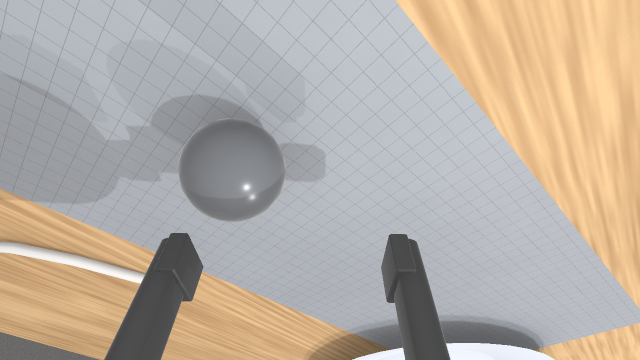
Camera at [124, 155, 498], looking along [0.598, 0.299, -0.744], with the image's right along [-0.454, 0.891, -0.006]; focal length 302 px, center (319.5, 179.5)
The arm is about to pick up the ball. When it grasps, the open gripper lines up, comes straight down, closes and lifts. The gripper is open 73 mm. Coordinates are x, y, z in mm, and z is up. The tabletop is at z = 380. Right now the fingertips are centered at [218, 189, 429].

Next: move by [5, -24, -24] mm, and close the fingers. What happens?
It's held firmly, and lifts cleanly.

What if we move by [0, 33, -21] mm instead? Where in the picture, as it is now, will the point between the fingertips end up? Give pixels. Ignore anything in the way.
[358, 232]

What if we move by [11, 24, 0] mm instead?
[330, 279]

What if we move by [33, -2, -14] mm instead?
[262, 261]

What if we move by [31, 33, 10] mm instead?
[327, 323]

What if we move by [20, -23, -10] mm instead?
[225, 242]

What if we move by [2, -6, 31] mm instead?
[260, 333]

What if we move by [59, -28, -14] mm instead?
[196, 272]

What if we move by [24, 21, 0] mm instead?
[312, 291]
